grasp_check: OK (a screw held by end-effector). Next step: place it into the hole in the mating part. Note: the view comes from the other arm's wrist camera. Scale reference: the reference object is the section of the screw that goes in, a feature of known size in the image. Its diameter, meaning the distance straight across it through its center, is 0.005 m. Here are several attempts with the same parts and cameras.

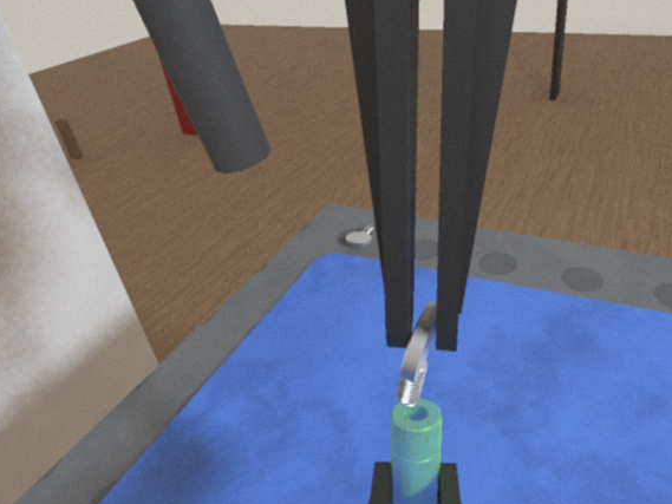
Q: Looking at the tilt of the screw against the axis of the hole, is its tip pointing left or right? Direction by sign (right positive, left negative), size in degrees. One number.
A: -10
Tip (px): (407, 398)
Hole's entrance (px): (416, 412)
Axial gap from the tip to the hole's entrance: 6.5 mm

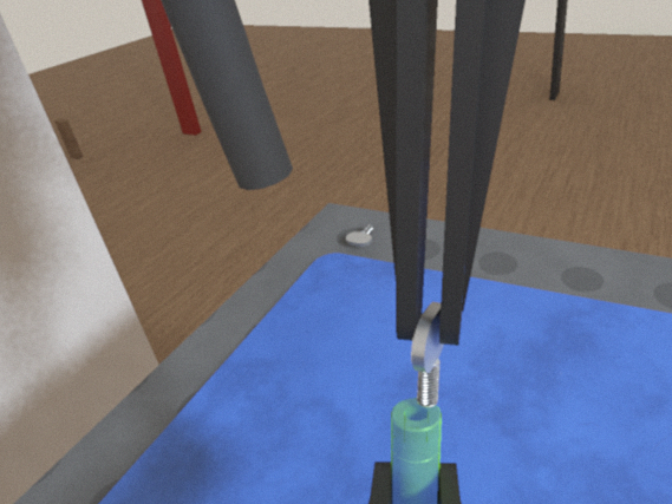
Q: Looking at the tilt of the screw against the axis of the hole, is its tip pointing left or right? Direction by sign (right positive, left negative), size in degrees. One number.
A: -1
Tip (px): (427, 401)
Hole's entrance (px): (416, 412)
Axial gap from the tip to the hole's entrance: 1.4 mm

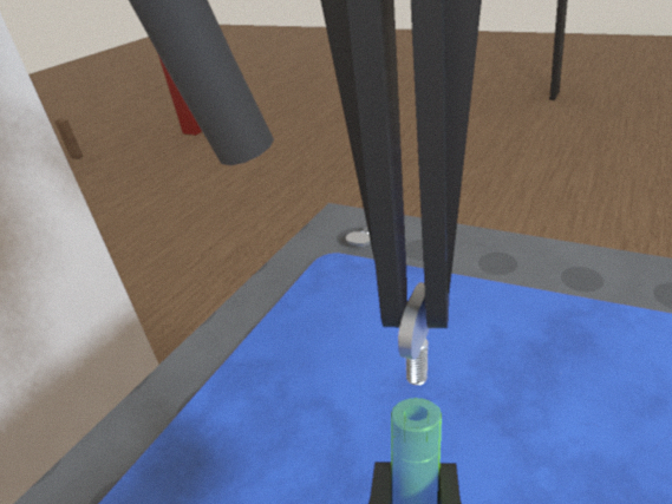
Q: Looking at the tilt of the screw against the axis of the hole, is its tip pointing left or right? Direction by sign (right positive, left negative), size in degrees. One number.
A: 0
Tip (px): (416, 377)
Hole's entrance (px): (416, 412)
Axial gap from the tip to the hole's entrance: 7.0 mm

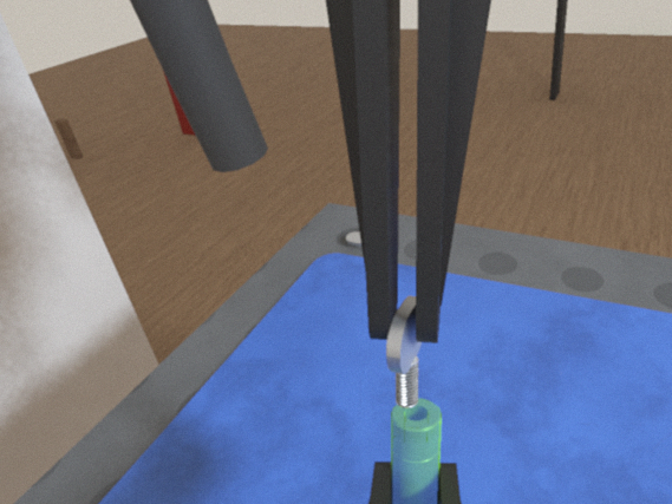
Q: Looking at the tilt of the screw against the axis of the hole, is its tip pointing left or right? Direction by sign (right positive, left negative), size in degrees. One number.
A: 0
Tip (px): (406, 401)
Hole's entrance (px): (416, 412)
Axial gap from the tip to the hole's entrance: 6.6 mm

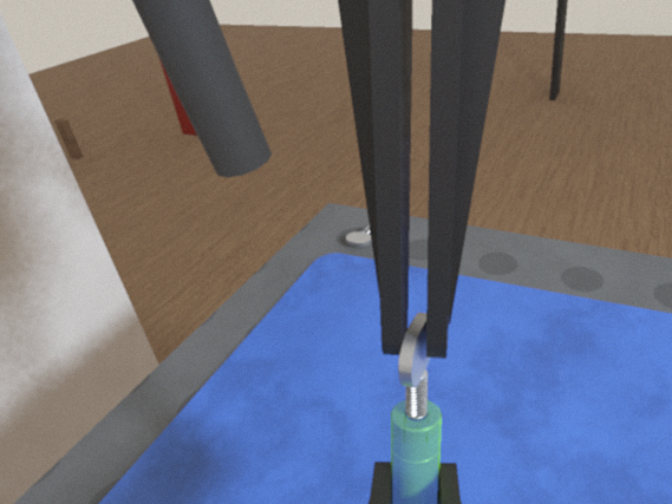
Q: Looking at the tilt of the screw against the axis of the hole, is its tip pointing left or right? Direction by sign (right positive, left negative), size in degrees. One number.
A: 0
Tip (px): (416, 412)
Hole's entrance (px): (416, 412)
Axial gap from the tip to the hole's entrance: 0.2 mm

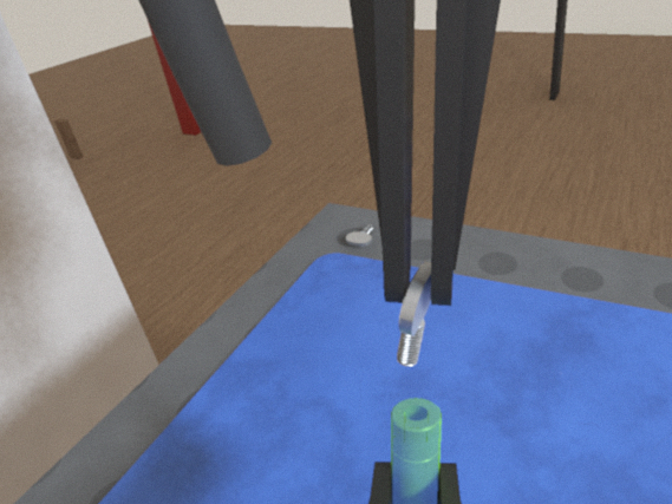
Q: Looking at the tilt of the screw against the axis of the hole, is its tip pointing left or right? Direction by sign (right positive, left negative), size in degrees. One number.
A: -9
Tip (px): (406, 359)
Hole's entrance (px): (416, 412)
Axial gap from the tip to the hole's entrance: 12.2 mm

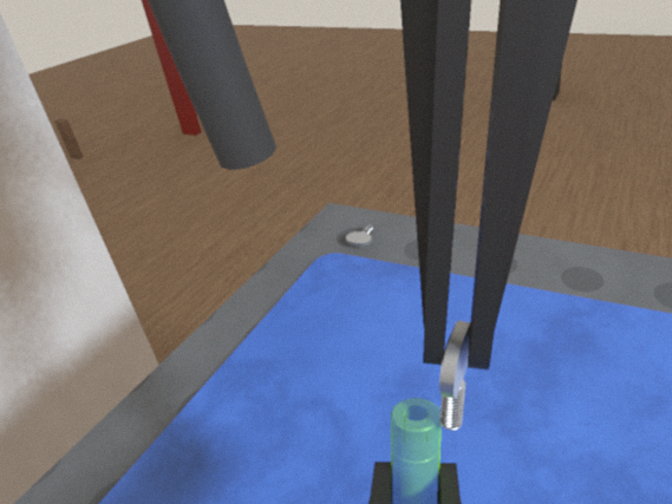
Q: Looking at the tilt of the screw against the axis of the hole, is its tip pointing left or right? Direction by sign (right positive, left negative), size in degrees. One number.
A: -2
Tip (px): (450, 423)
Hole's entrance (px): (416, 412)
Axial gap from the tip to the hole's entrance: 0.2 mm

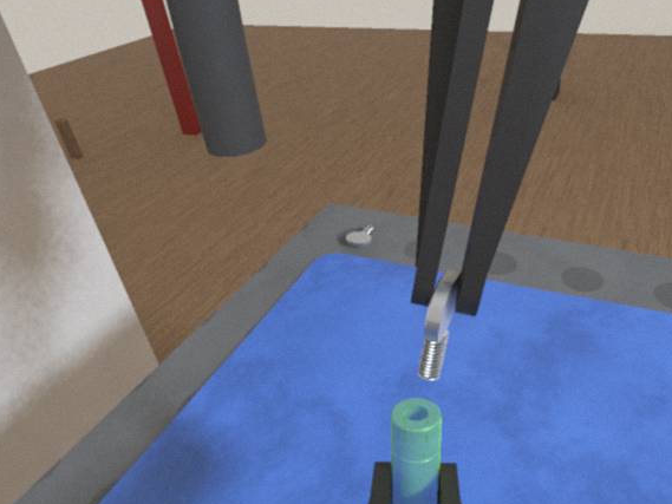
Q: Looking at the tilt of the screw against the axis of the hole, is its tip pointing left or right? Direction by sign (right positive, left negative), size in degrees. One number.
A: -10
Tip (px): (428, 374)
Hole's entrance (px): (416, 412)
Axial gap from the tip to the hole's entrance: 12.1 mm
